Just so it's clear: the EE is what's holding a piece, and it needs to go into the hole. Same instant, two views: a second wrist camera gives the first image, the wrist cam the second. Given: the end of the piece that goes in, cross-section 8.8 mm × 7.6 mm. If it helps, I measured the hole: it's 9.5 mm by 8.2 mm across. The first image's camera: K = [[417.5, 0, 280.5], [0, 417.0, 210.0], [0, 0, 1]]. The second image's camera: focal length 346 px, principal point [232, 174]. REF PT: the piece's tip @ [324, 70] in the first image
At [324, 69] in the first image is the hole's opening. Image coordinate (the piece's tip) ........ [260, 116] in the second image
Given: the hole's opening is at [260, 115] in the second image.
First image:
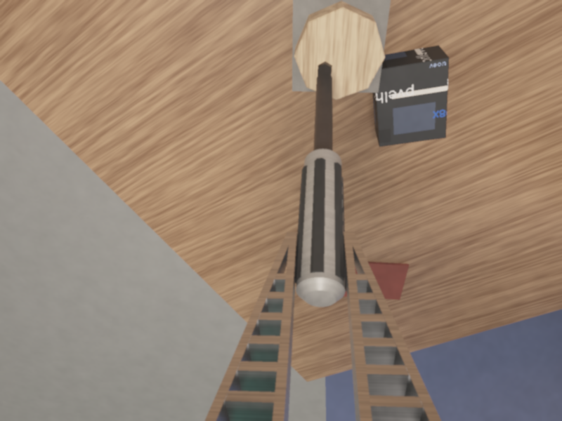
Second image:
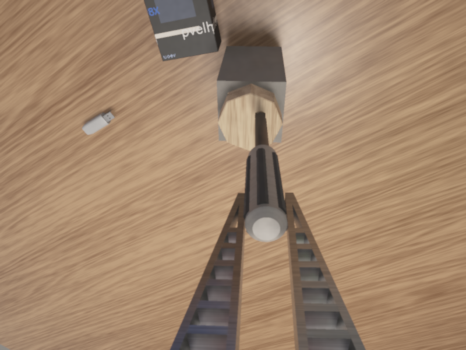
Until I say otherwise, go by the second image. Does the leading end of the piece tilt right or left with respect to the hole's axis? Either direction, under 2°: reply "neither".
neither
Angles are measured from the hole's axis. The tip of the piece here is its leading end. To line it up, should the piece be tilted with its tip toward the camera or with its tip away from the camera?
Tilt it 10.7° with its tip toward the camera.
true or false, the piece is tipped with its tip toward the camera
false
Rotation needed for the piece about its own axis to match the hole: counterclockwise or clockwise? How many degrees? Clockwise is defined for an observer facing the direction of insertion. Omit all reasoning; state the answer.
3.2° clockwise
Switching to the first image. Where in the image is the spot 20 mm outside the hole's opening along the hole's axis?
[325, 81]
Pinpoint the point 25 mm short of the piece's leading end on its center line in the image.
[324, 94]
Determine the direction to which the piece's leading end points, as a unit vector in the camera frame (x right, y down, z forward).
[0.08, -0.73, 0.67]
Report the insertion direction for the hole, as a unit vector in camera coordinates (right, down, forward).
[0.07, -0.60, 0.80]
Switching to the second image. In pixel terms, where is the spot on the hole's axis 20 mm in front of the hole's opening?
[260, 128]
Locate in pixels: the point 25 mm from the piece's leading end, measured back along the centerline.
[260, 127]
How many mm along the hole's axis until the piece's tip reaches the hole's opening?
1.8 mm
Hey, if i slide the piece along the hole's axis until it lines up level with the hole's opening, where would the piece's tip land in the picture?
[260, 115]
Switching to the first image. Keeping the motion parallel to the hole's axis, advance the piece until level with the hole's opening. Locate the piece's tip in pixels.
[324, 69]
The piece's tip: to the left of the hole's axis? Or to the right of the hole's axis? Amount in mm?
0.2 mm left
